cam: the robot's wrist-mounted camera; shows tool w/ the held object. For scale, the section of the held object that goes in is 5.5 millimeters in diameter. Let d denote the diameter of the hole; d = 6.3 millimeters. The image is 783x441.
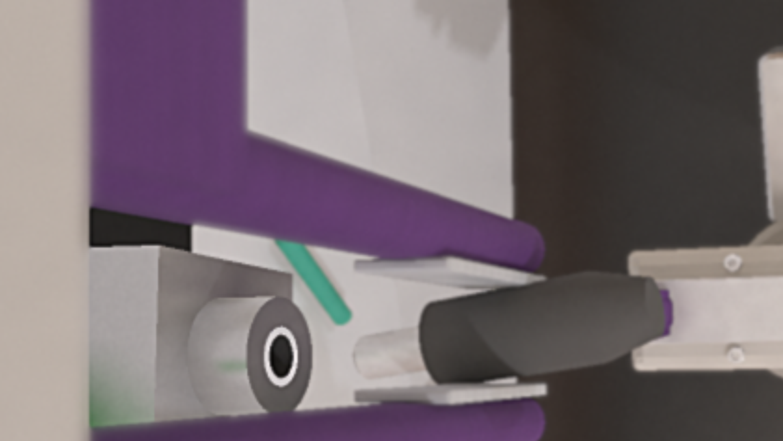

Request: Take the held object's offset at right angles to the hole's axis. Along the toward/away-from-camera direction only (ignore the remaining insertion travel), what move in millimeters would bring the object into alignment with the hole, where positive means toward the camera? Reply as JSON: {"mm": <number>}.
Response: {"mm": -14}
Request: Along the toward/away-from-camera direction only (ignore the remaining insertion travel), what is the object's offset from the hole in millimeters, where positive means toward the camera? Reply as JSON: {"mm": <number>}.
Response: {"mm": 14}
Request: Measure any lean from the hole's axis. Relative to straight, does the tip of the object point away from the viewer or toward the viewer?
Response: away
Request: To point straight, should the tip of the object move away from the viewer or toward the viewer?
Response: toward
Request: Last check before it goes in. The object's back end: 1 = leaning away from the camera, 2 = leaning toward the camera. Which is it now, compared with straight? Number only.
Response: 2
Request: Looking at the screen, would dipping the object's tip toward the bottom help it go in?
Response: No
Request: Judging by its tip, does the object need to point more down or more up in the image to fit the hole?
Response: up
